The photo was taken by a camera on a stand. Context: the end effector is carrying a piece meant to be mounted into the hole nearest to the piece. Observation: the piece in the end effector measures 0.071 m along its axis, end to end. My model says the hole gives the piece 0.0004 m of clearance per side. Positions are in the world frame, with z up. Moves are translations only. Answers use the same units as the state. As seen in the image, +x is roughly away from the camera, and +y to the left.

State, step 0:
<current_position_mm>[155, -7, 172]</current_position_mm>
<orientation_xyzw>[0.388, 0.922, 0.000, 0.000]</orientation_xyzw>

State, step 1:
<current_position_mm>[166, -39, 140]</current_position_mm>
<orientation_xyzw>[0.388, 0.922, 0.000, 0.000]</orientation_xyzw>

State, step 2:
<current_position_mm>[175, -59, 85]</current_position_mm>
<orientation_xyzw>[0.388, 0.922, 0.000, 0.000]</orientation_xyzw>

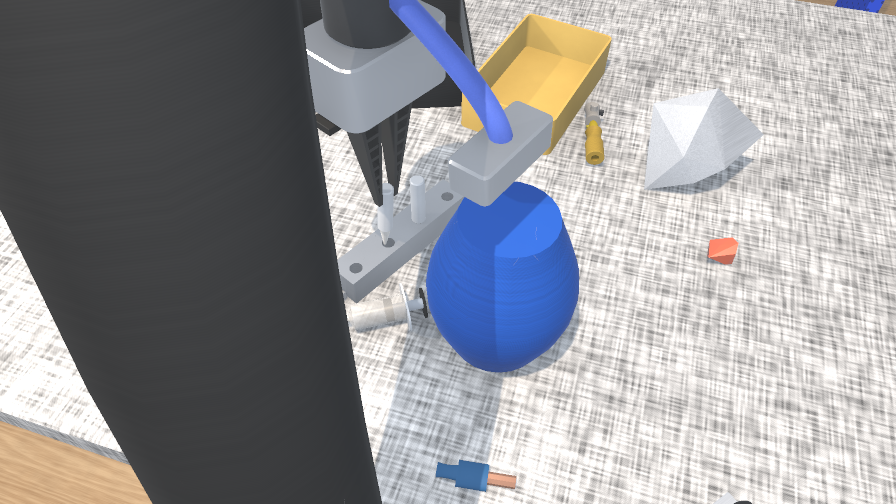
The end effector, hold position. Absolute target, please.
[175, -59, 85]
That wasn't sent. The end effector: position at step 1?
[166, -39, 140]
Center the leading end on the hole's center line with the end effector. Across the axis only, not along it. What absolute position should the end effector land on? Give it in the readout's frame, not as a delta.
[176, -62, 85]
